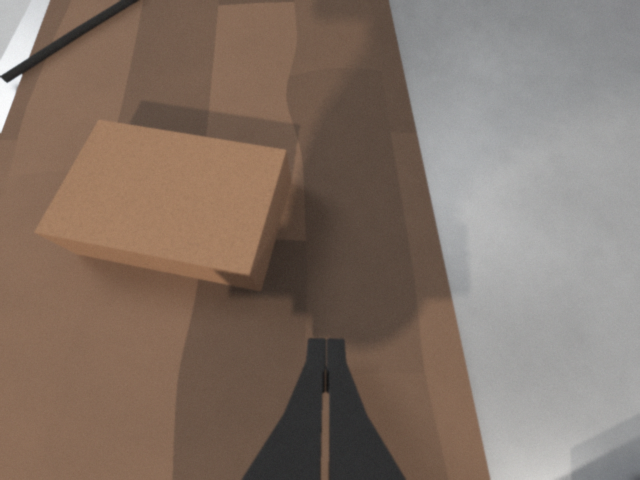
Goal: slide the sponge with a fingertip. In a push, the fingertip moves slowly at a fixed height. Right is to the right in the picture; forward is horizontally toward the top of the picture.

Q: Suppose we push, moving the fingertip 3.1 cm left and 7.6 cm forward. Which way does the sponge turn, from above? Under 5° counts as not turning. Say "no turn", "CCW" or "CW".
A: CCW
